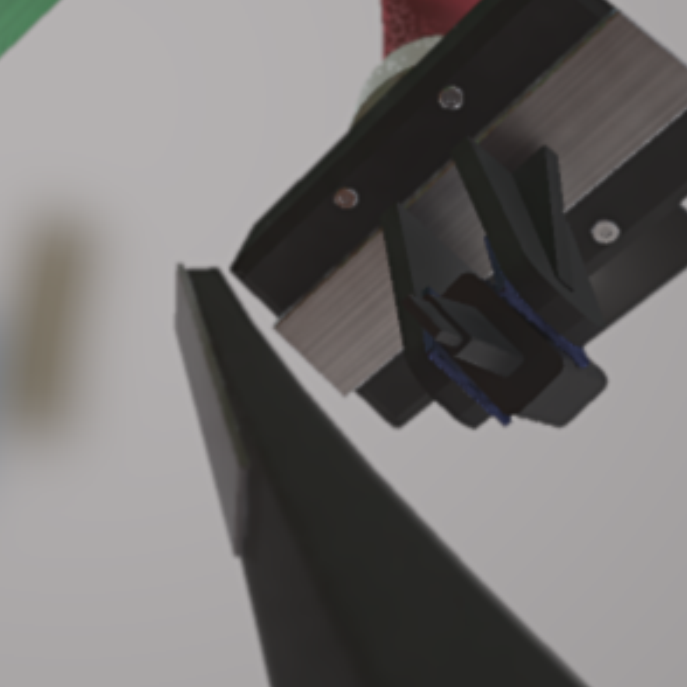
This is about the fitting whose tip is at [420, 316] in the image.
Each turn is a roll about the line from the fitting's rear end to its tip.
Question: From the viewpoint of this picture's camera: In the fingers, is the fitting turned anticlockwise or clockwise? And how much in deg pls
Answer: 6 deg anticlockwise

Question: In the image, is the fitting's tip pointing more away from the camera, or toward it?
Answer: toward

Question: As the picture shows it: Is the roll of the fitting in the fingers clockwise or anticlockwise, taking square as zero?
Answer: anticlockwise

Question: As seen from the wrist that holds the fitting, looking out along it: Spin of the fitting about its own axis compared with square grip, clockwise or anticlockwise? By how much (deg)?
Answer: 6 deg clockwise
